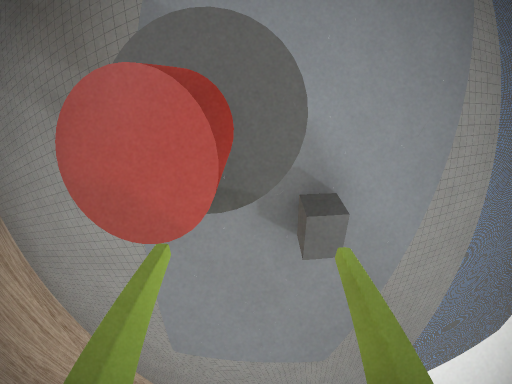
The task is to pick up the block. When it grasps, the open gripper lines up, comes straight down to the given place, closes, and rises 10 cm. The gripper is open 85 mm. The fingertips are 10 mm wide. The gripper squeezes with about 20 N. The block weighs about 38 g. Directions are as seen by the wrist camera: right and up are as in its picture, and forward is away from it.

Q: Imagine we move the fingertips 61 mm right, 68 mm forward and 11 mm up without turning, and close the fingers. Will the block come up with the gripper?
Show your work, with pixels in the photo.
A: Open fingertips: (277, 216) and (375, 216)
Their height above the table: 13 mm
Way in: clear.
The fingers overlap it by 20 mm from their tips.
Width at the pads: 31 mm
Once gripped, the pads press on it head-on.
Weight: about 38 g
Center of mass: (320, 226), 6 mm horizontally from the middle of where it's gripped
The pads can hold that.
Answer: Yes
